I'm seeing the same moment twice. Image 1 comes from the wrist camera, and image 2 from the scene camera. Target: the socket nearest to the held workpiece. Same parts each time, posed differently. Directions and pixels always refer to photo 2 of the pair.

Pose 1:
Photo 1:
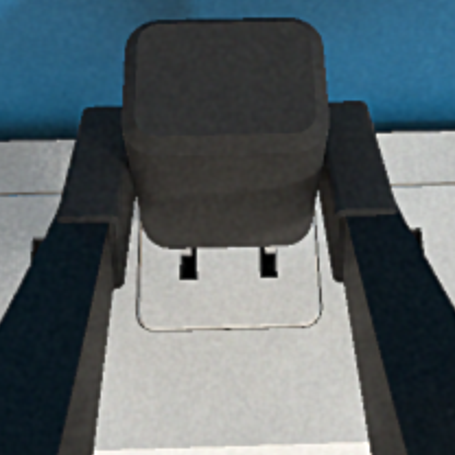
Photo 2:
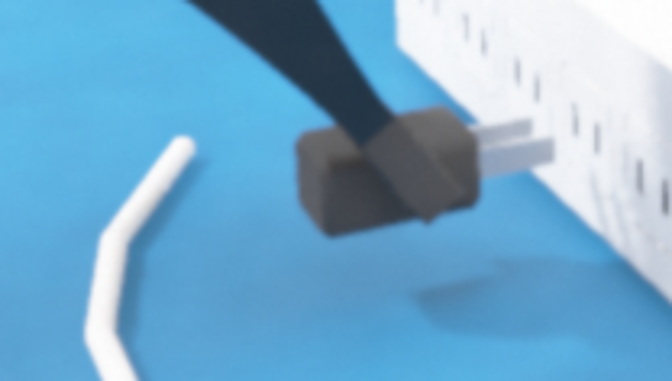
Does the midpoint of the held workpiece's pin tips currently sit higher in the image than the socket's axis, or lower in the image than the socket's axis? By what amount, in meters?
0.000 m
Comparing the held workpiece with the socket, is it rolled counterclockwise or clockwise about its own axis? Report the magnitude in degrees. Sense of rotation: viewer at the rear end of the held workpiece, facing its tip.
0.0°
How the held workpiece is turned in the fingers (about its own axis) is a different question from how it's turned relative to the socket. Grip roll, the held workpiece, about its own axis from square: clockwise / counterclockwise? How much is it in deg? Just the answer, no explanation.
0.0°
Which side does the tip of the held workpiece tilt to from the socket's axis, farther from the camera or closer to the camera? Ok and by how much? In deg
0.0°
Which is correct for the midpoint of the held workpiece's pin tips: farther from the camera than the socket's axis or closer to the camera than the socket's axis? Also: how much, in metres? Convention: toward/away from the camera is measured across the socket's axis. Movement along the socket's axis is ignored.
0.000 m
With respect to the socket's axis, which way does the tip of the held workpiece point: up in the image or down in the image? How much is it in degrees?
0.0°

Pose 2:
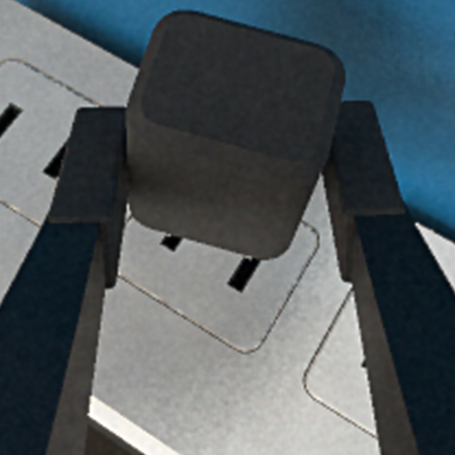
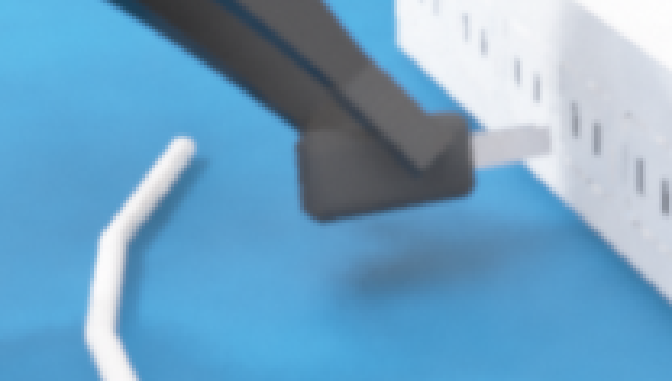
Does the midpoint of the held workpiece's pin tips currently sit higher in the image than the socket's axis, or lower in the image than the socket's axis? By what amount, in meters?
0.000 m
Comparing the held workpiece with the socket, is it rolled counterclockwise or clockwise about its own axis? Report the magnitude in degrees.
16.9° counterclockwise
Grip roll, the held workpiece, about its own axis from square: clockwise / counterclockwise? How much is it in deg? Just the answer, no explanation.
16.0° clockwise
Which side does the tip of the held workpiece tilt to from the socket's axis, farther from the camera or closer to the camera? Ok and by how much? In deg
5.1° closer
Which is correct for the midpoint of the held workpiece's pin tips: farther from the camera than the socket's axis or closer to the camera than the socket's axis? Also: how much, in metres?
0.000 m
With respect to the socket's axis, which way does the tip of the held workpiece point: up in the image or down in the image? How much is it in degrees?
1.6° down

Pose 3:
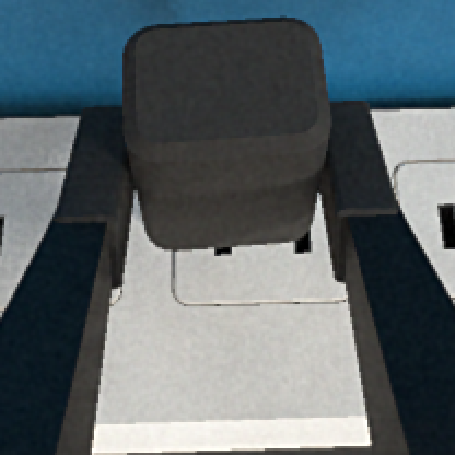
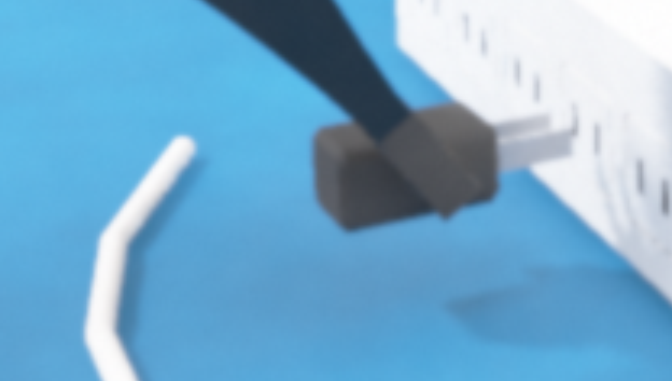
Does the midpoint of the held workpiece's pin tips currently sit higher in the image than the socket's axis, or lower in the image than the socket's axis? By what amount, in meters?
0.000 m
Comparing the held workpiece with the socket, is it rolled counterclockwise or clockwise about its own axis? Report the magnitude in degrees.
2.9° counterclockwise
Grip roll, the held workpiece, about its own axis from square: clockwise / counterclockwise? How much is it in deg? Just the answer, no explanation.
2.9° counterclockwise
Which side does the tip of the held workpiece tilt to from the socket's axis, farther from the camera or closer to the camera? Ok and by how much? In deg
0.0°
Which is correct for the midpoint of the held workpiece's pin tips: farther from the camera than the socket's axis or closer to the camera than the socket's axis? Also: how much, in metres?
0.006 m closer
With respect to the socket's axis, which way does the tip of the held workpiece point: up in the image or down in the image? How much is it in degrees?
0.0°

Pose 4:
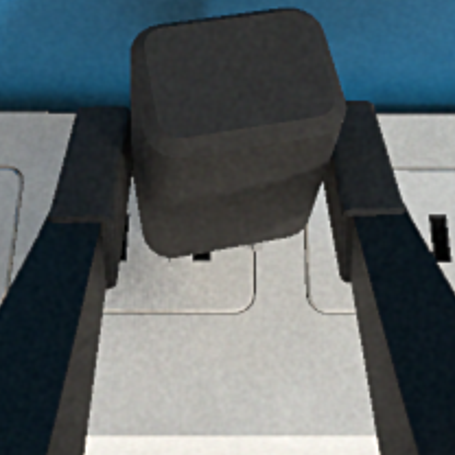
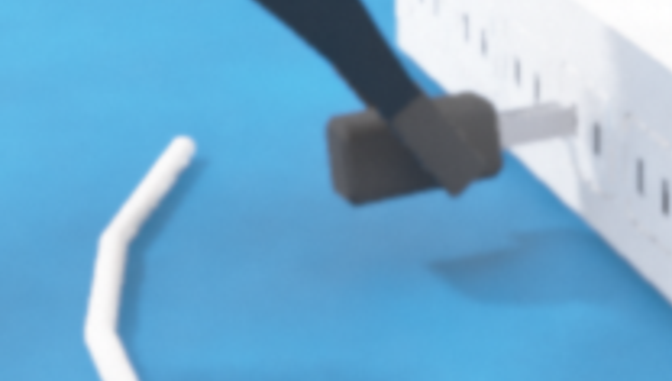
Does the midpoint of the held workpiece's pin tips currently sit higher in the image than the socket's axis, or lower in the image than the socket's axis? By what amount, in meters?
0.004 m higher
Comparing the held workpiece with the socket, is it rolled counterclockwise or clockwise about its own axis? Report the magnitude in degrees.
12.5° counterclockwise
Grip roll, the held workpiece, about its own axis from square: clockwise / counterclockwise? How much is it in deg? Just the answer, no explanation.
10.9° counterclockwise
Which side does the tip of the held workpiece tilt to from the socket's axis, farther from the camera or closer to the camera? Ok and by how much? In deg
4.9° closer
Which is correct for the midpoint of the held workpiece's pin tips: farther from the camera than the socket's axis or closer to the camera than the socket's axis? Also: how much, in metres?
0.007 m farther
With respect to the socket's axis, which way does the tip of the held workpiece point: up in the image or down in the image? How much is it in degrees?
0.1° up
